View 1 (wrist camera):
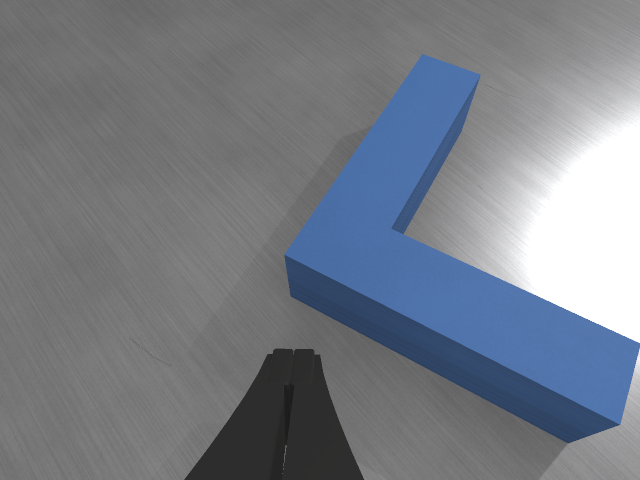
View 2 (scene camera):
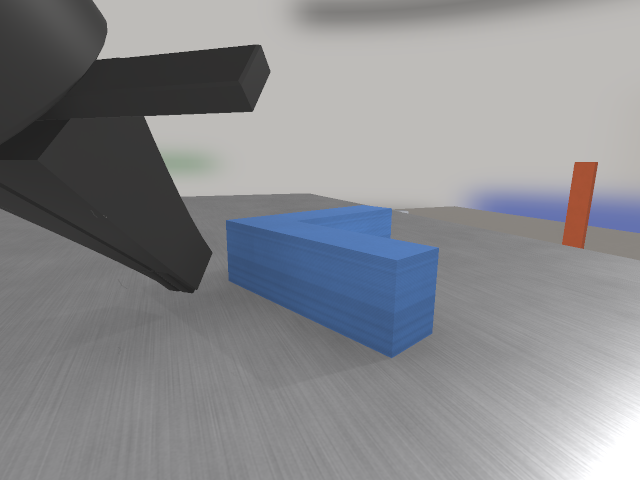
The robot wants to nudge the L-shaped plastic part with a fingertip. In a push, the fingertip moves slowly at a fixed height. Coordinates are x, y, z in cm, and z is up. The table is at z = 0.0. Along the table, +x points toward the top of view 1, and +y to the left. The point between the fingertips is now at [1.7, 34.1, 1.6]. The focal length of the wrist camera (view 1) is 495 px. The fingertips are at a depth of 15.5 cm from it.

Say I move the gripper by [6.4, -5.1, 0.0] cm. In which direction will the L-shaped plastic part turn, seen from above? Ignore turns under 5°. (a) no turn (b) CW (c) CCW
b
